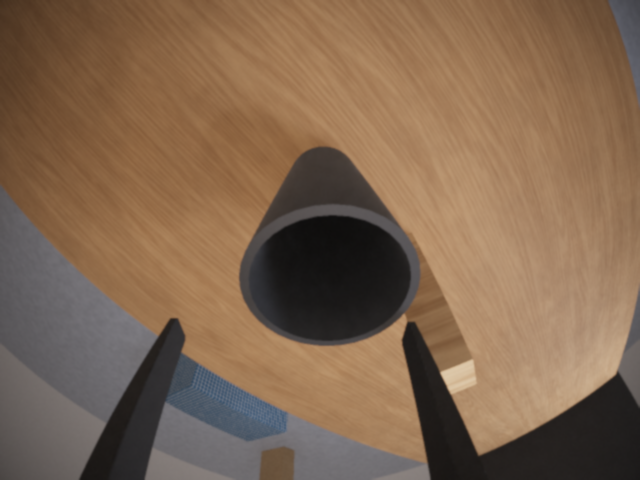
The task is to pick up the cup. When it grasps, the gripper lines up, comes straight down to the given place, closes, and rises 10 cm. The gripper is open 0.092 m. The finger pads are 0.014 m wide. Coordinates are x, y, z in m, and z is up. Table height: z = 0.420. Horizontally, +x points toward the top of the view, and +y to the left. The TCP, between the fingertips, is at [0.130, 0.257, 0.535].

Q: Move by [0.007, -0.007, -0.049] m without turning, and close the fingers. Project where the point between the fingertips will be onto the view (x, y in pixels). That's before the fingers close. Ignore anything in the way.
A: [309, 249]

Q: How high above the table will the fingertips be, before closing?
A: 0.067 m

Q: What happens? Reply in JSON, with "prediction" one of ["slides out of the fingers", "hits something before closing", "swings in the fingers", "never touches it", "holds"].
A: {"prediction": "holds"}

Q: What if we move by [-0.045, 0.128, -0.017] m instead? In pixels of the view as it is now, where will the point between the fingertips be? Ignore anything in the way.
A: [103, 343]

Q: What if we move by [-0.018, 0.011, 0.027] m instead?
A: [260, 412]

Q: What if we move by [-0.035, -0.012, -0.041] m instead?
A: [319, 318]

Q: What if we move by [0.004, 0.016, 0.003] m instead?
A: [248, 331]
